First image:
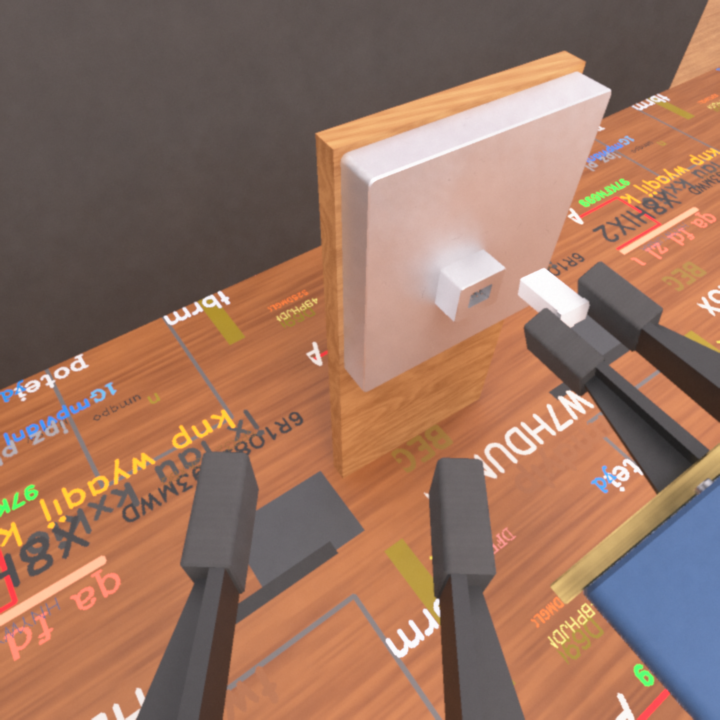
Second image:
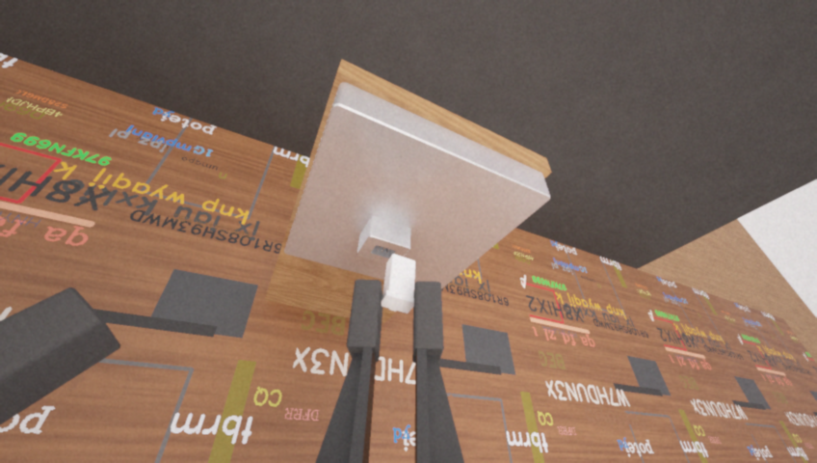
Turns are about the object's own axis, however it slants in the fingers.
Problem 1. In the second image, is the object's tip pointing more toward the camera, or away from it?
Away
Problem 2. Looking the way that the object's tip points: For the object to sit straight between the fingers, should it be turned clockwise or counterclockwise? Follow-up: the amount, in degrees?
Counterclockwise, 23 degrees
